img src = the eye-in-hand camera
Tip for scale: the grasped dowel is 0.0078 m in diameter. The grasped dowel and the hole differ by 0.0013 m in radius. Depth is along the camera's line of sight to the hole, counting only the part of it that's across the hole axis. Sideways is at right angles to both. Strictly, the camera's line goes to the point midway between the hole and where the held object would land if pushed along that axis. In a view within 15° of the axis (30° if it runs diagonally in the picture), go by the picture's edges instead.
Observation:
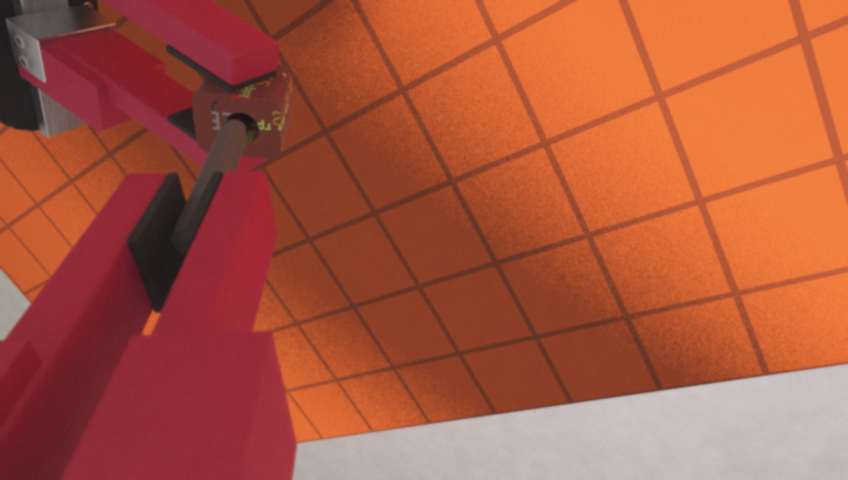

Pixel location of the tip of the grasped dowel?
(236, 127)
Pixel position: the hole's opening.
(241, 128)
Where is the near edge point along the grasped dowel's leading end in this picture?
(239, 120)
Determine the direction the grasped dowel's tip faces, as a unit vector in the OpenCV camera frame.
[-0.02, -0.69, 0.72]
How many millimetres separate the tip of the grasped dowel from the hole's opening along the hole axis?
11 mm
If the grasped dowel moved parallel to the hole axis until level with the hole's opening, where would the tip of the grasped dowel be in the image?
(243, 111)
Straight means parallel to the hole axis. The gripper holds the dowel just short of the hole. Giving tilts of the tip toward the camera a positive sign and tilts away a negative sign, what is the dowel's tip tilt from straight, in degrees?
+5°
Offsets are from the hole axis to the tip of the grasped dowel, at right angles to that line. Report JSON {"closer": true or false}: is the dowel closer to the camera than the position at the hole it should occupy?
{"closer": true}
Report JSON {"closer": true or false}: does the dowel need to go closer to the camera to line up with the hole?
{"closer": false}
